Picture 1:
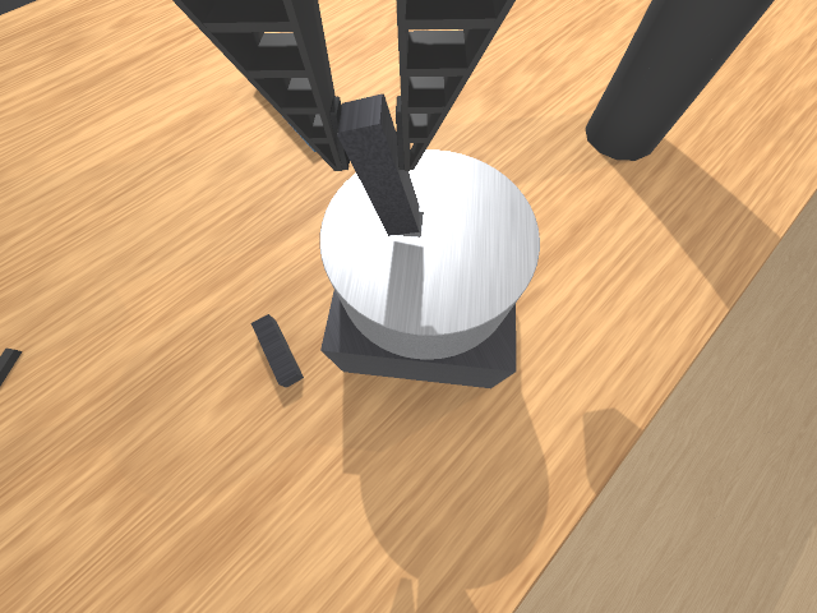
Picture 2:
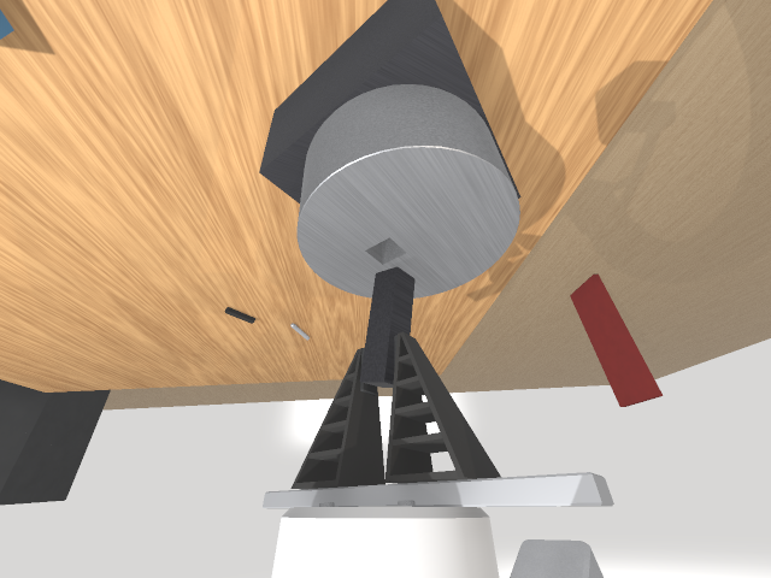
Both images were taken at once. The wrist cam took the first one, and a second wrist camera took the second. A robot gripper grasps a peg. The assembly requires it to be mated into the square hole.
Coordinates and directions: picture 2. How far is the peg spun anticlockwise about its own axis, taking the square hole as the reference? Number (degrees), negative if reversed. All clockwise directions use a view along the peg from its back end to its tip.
5
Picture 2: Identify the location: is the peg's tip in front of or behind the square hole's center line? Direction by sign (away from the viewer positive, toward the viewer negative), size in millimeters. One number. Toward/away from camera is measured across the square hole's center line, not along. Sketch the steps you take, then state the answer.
Picture 2: tip at (395, 275), square hole at (386, 251)
Picture 1: tip at (404, 221), square hole at (407, 223)
Let g be the gap along the axis, d the offset away from picture 2's camera, and s the offset to the right in picture 2
s ≈ 3.5 mm
In picture 2 it looks 11.6 mm out along the axis: 0.77 g + 0.63 d - 0.01 s = 11.6
In picture 1 it looks 0.6 mm out along the axis: 0.6 g - 0.61 d - 0.51 s = 0.6
Solving: g = 10.1 mm, d = 6.1 mm
=> 6.1
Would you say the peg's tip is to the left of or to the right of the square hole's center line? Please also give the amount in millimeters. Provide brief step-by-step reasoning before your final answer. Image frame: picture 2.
Tip at (395, 275), square hole at (386, 251)
Gap along the axis ≈ 10.2 mm
Pushed straight in, it lands at (393, 258)
Its miss has a component of 7.1 px to the right
Scale that way ≈ 2.02 px/mm
Offset = 7.1 / 2.02 = 3.5 mm
=> Right, 3.5 mm
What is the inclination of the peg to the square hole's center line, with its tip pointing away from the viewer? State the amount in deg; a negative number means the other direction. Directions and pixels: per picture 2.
-7
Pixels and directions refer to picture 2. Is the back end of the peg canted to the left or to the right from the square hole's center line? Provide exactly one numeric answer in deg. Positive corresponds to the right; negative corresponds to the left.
-11
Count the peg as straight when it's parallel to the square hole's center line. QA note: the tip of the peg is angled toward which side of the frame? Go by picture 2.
Right
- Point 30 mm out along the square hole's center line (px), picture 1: (405, 175)
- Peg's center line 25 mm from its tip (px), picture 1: (387, 179)
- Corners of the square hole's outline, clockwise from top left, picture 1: (393, 209), (423, 211), (420, 237), (389, 234)
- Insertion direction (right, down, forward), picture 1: [0.02, 0.38, 0.92]
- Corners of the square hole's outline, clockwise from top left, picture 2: (364, 250), (389, 237), (406, 253), (382, 264)
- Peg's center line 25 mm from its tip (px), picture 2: (389, 324)
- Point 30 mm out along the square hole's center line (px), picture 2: (390, 305)
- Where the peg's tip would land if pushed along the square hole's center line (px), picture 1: (405, 235)
